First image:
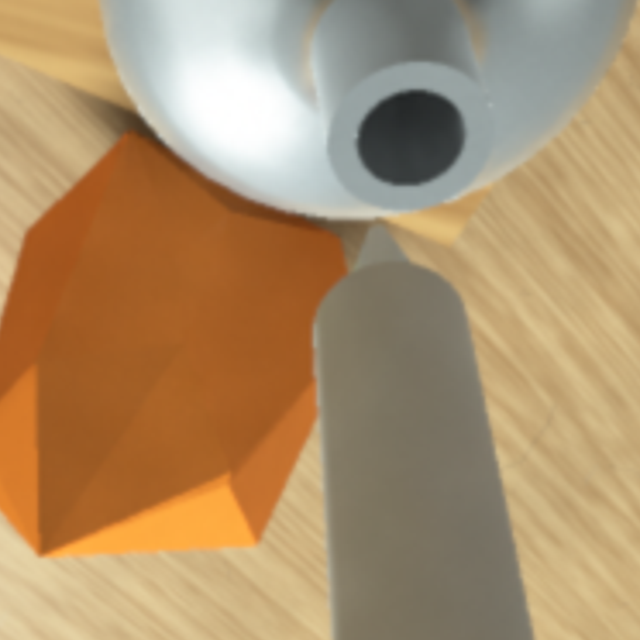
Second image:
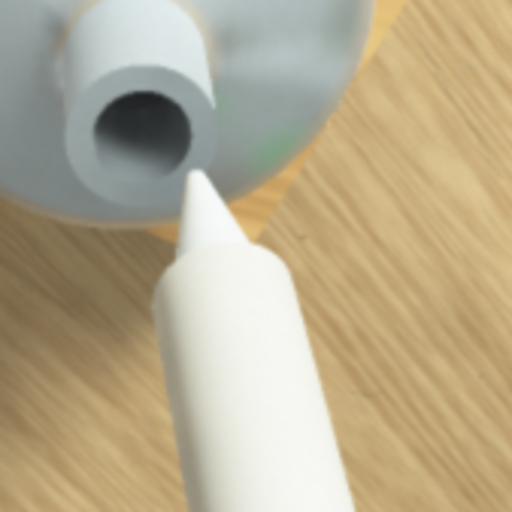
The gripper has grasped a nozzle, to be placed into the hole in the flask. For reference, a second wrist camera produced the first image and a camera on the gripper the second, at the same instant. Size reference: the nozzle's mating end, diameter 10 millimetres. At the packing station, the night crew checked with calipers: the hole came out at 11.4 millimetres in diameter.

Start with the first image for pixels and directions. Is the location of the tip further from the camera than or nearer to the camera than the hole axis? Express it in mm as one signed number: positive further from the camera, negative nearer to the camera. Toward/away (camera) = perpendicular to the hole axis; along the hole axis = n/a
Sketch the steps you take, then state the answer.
The first image: tip at (377, 234), hole at (411, 138)
The second image: tip at (195, 178), hole at (141, 137)
Let g be the gap along the axis, d the offset away from the first image's camera, and s the offset to the right in the first image
s ≈ -5.4 mm
In the first image it looks 8.1 mm out along the axis: 0.51 g + 0.86 d + 0.02 s = 8.1
In the second image it looks 4.8 mm out along the axis: 0.45 g - 0.88 d + 0.14 s = 4.8
Solving: g = 14.4 mm, d = 1.0 mm
Answer: 1.0
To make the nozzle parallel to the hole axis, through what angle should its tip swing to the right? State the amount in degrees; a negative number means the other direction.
-2
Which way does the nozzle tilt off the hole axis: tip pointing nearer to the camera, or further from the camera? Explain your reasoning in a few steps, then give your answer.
If it were straight, the nozzle would be seen about 33° from end-on
It's seen about 26° from end-on
Its back end leans 33 - 26 = 7° nearer to the camera, so its tip points further from the camera
Answer: further
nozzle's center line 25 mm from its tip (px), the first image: (394, 357)
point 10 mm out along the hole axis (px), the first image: (423, 189)
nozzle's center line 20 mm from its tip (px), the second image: (222, 298)
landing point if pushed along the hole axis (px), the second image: (185, 117)
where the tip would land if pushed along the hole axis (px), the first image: (362, 159)
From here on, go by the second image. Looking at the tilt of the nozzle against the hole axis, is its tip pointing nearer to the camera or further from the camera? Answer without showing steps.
nearer
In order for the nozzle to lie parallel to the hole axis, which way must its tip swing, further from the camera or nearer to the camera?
further
